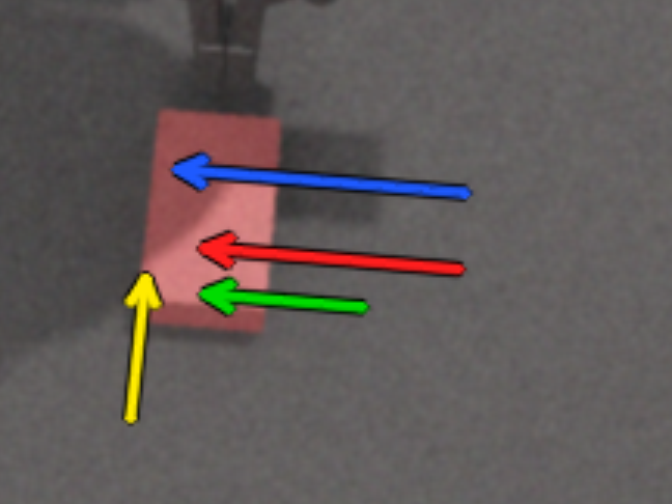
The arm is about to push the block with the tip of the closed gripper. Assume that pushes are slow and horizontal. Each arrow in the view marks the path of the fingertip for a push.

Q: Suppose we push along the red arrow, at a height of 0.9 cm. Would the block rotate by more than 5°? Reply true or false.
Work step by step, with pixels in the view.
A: The push goes from [459, 269] to [205, 248].
In the view, it goes mostly left.
The center of mass is at [211, 220].
The push's line passes below the center of mass.
Pushing left, below the center of mass, turns it clockwise.
Answer: true
